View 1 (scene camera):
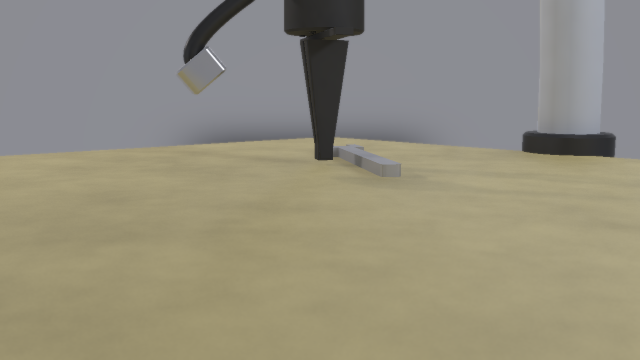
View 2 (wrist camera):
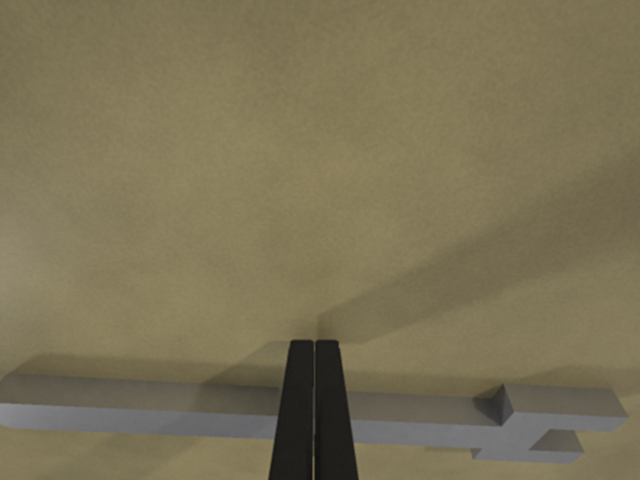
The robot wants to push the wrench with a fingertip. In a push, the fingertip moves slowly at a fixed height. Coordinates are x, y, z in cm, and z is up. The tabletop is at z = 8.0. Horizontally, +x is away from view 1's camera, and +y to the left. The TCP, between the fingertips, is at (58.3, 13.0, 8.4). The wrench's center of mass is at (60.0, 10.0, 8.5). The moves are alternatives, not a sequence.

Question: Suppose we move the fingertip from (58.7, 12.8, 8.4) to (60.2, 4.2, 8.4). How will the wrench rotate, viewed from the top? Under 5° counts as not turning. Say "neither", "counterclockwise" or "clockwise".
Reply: counterclockwise

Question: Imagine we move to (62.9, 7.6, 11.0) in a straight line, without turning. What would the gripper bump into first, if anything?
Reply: Nothing

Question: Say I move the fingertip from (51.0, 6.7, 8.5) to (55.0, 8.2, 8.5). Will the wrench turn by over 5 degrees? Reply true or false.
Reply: false

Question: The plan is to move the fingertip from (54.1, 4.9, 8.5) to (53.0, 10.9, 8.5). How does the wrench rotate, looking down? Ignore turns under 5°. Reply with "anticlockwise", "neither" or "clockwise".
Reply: clockwise

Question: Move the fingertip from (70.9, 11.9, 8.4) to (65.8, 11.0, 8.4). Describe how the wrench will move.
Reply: It slides along with almost no turn.

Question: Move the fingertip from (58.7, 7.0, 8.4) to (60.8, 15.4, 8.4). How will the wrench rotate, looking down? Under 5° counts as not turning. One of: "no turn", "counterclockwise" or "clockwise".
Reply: clockwise

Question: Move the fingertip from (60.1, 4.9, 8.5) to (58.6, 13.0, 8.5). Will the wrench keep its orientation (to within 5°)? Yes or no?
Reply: No

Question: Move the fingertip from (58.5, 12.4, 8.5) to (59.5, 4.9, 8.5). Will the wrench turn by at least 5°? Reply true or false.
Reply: true

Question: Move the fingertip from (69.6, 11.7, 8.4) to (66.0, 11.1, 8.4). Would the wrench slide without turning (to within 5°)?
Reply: Yes.
